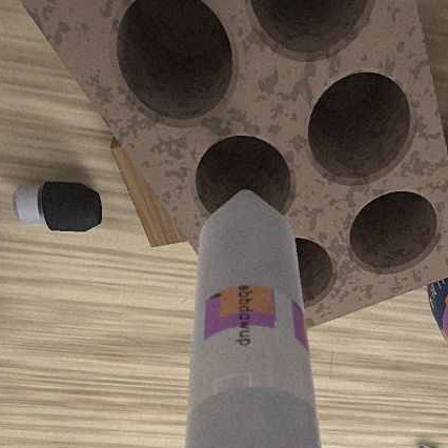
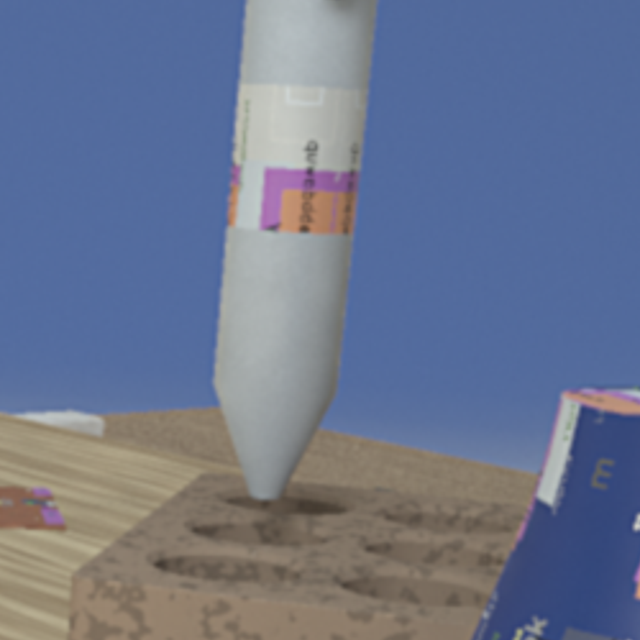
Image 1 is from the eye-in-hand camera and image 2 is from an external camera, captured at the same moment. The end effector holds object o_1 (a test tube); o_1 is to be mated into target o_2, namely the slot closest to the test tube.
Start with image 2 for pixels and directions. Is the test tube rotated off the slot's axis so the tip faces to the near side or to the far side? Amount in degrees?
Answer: 0°
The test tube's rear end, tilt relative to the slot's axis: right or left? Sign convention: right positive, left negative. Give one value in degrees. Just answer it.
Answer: 0
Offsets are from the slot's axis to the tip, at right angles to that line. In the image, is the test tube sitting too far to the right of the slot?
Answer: Yes
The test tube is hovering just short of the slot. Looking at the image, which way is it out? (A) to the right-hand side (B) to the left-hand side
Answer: A
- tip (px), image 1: [246, 199]
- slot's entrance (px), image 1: [243, 187]
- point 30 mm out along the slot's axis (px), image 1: [244, 237]
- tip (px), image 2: [265, 496]
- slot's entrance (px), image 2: [259, 529]
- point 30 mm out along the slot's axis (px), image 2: [270, 406]
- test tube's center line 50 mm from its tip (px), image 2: [284, 285]
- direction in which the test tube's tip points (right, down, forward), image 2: [-0.06, 0.96, 0.26]
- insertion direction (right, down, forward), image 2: [-0.05, 0.96, 0.26]
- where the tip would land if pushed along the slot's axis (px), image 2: [262, 530]
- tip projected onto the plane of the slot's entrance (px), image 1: [245, 186]
